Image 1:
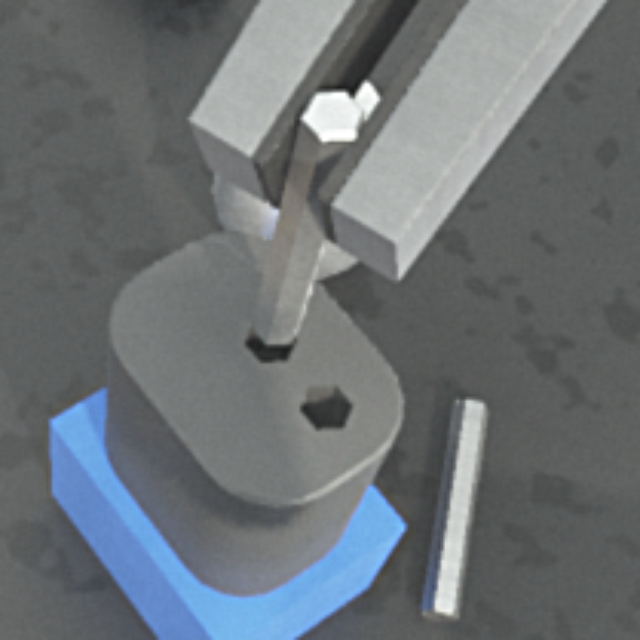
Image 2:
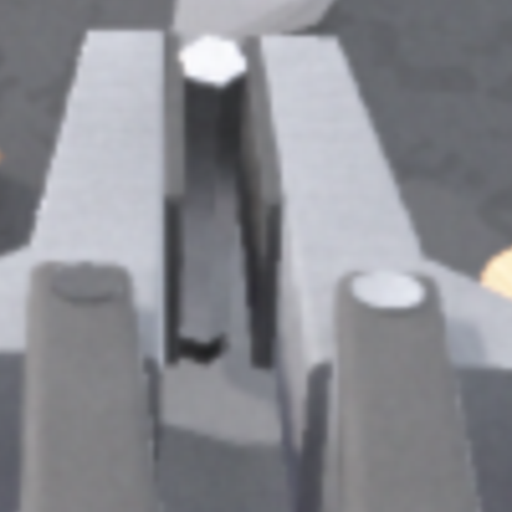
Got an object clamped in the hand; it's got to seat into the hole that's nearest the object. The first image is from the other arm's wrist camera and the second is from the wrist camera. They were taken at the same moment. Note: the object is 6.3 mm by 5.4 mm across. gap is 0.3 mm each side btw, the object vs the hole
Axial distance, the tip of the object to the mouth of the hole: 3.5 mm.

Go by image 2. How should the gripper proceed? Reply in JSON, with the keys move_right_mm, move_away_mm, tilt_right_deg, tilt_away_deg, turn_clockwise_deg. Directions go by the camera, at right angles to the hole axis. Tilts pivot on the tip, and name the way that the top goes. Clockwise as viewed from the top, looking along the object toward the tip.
{"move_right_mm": 0.0, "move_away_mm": 0.1, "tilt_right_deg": 0, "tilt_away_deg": 0, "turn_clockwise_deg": 0}
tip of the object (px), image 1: (275, 326)
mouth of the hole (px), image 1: (270, 341)
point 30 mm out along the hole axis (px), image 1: (310, 198)
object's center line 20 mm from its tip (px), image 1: (301, 233)
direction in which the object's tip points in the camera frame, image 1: [-0.04, 0.40, 0.91]
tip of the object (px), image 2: (201, 321)
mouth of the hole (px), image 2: (200, 339)
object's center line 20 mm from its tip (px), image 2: (206, 199)
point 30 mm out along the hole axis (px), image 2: (208, 154)
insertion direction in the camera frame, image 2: [-0.01, 0.74, 0.67]
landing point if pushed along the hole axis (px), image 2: (200, 340)
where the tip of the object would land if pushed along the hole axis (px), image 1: (271, 340)
